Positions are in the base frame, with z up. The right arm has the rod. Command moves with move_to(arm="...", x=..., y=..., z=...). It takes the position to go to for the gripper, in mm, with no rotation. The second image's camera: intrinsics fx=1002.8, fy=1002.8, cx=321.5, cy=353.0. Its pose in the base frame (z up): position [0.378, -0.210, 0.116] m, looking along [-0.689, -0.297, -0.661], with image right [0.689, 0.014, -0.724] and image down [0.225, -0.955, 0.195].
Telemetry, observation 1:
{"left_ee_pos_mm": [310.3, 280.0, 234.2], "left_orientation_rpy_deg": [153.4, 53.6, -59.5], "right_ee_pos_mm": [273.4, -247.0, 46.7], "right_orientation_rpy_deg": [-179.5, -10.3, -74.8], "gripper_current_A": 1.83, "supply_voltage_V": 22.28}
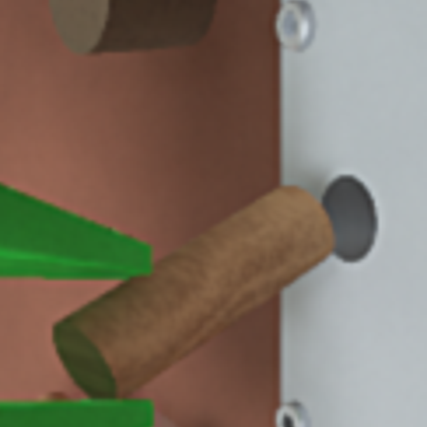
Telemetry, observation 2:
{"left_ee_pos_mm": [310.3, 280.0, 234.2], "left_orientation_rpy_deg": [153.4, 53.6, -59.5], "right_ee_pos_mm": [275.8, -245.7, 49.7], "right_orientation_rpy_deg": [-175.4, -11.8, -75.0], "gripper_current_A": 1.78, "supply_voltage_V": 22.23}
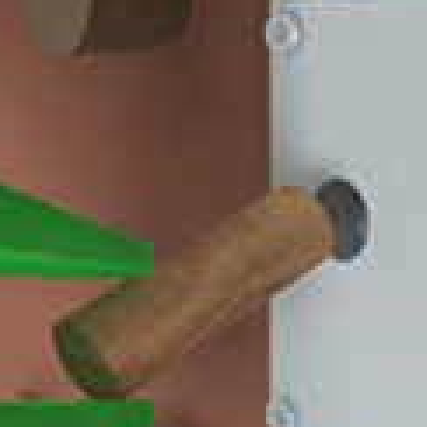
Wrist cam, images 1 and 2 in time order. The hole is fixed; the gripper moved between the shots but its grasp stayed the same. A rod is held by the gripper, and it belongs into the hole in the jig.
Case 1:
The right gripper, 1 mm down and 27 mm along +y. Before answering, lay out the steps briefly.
Now at [275.8, -245.7, 49.7]
Move by [0.0, 27.0, -1.0]
x: 275.8 + 0.0 = 275.8
y: -245.7 + 27.0 = -218.7
z: 49.7 - 1.0 = 48.7
Answer: move_to(arm="right", x=275.8, y=-218.7, z=48.7)
